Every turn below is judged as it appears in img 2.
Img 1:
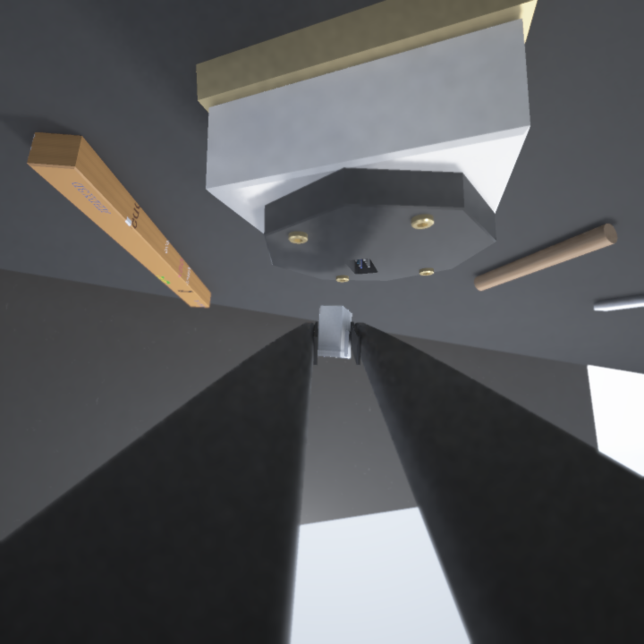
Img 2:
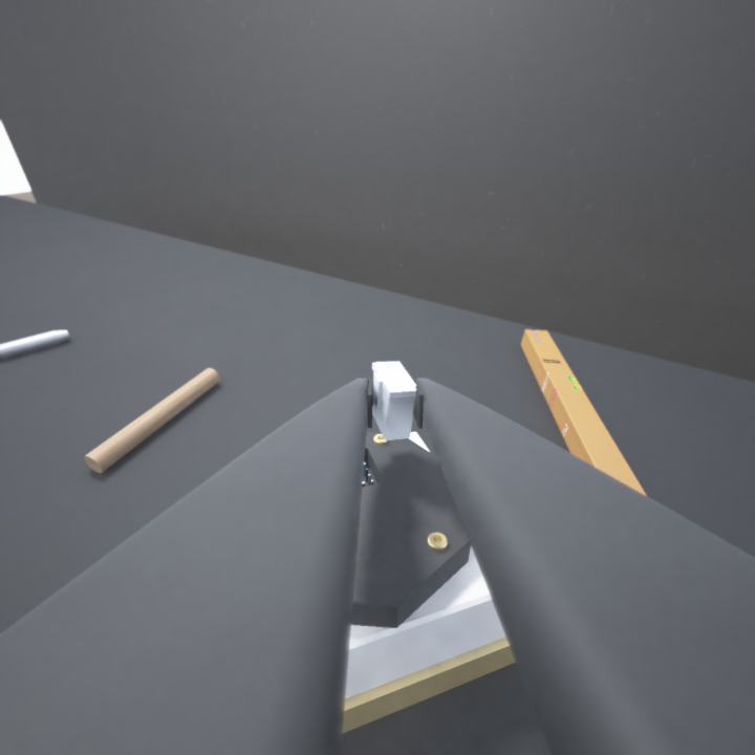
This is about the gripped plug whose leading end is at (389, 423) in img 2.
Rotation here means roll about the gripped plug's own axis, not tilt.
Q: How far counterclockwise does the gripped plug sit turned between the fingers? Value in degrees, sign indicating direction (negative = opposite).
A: +15.0
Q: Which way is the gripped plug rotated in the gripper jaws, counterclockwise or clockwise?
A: counterclockwise
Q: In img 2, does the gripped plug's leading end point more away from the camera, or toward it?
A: away
